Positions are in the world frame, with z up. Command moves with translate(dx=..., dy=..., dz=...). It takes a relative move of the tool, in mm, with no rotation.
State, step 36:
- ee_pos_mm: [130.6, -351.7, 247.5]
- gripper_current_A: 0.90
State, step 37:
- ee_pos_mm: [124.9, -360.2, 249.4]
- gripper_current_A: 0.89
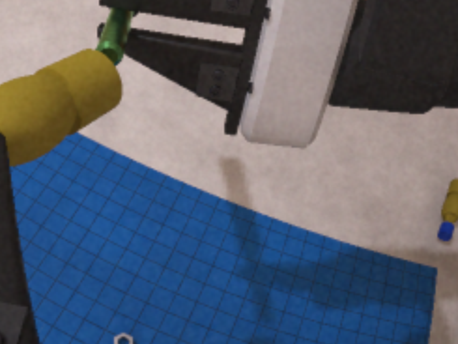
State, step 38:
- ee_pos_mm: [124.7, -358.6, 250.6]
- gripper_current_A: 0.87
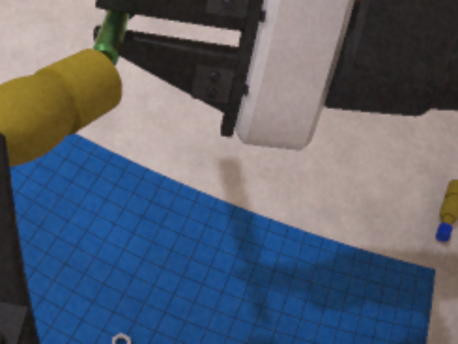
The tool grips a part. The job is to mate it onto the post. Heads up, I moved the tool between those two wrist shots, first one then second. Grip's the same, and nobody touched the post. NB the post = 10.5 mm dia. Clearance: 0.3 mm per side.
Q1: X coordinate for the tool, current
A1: 124.7
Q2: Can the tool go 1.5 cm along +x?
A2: translate(dx=15.0, dy=0.0, dz=0.0)
